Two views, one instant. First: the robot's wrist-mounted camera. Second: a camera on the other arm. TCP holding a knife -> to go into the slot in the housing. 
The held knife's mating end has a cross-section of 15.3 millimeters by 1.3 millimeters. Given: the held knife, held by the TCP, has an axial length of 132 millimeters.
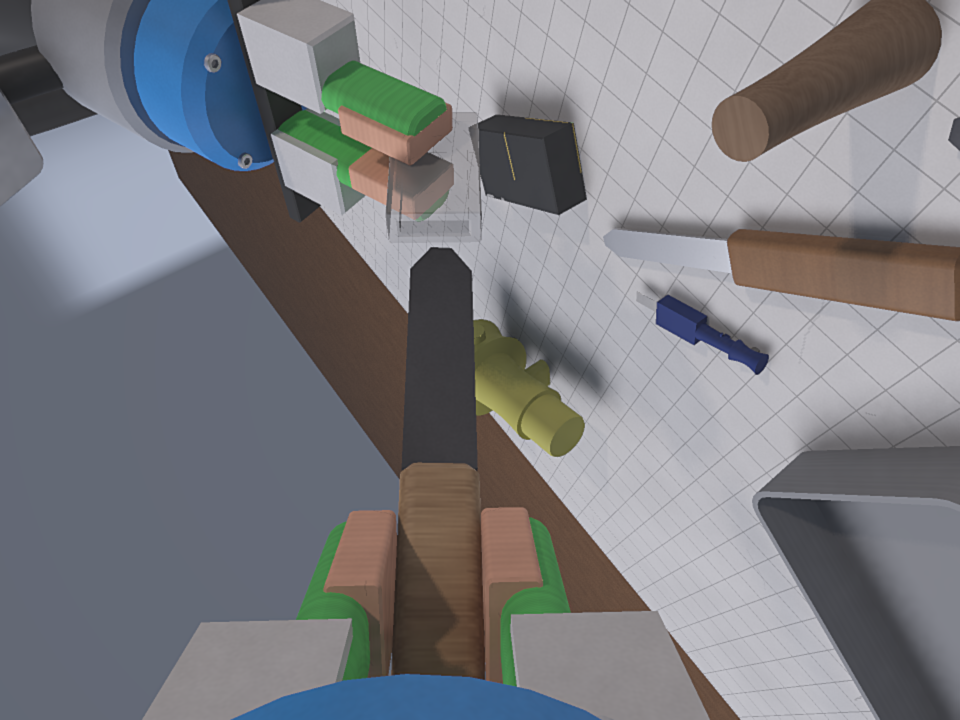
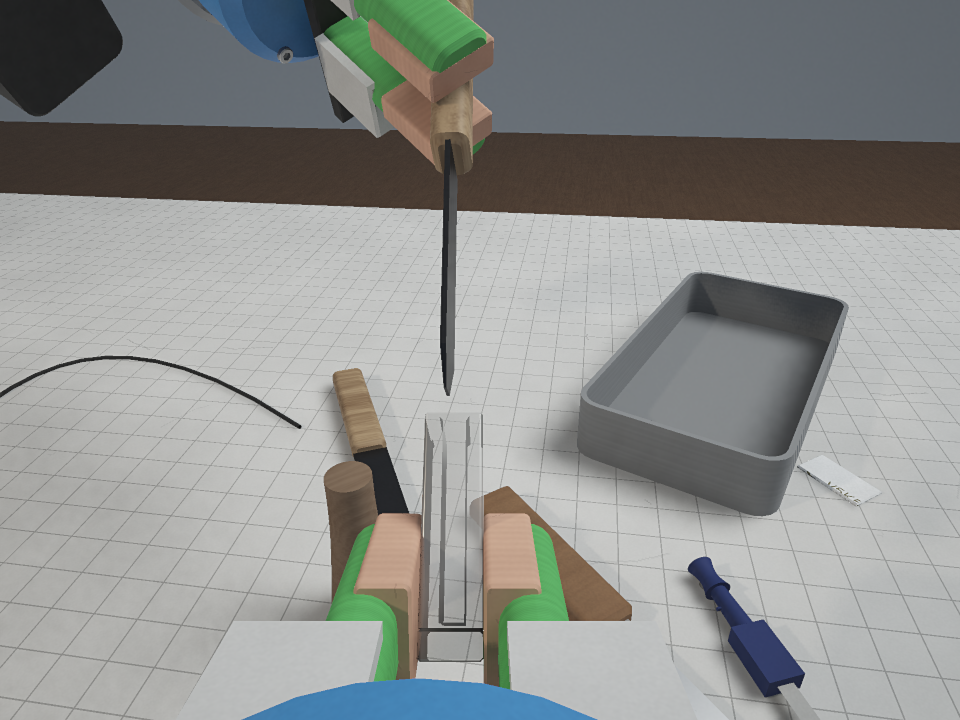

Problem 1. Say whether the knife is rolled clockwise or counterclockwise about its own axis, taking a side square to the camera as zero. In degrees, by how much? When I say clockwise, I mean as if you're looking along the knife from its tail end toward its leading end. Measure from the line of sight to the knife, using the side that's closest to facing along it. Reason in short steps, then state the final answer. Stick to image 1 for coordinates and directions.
Across its leading end, its midline runs from [430, 247] to [451, 248]
Square to the camera, that would run from [430, 248] to [451, 248]
So it's rolled about 2° clockwise
=> 2° clockwise
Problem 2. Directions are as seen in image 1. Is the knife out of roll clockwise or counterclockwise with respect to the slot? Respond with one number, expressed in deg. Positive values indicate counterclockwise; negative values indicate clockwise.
-5
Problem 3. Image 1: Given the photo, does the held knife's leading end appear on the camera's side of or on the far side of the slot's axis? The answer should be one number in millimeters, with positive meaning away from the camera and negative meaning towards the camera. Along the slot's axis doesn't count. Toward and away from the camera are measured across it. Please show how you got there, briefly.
Image 1: leading end at [441, 248], slot at [434, 228]
Image 2: leading end at [446, 391], slot at [456, 431]
Let g be the gap along the axis, d the offset away from image 1's camera, and s the offset to the right in image 1
s ≈ 1.8 mm
In image 1 it looks 4.9 mm out along the axis: 0.69 g + 0.72 d - 0.01 s = 4.9
In image 2 it looks -2.1 mm across the axis (right is positive): 1.0 d + 0.08 s = -2.1
Solving: g = 9.5 mm, d = -2.2 mm
=> -2.2
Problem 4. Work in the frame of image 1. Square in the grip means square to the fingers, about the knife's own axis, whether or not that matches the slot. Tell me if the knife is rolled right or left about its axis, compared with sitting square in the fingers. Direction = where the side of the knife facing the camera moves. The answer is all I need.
right
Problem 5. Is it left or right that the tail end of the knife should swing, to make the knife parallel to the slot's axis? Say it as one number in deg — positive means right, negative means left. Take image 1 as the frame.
0
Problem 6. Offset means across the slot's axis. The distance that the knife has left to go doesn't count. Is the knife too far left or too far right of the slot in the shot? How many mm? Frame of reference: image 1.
Right, 1.8 mm
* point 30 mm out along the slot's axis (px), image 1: [433, 316]
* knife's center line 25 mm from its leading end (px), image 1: [440, 325]
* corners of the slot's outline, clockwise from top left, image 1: [398, 222], [469, 222], [469, 234], [400, 235]
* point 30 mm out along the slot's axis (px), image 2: [457, 302]
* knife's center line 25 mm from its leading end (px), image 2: [448, 289]
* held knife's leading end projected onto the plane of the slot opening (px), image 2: [445, 434]
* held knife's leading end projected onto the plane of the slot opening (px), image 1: [441, 222]
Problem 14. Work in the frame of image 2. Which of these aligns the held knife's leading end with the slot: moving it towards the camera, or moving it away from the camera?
towards
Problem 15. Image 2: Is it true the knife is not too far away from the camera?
No
